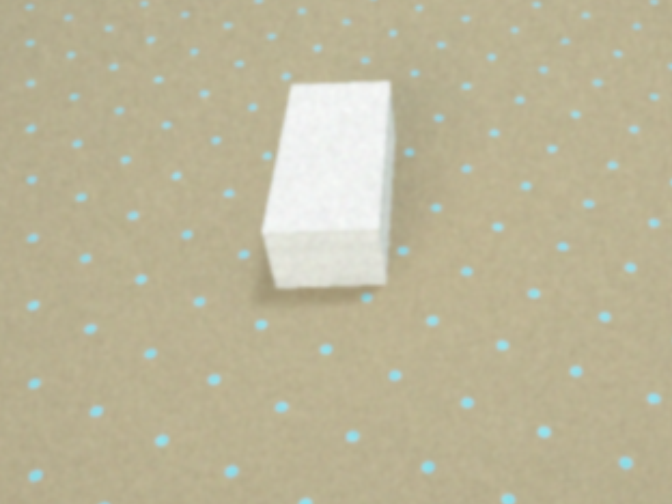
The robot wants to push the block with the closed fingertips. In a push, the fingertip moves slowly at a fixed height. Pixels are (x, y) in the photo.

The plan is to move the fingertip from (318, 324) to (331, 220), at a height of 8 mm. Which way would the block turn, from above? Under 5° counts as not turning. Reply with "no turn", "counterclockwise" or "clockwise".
no turn
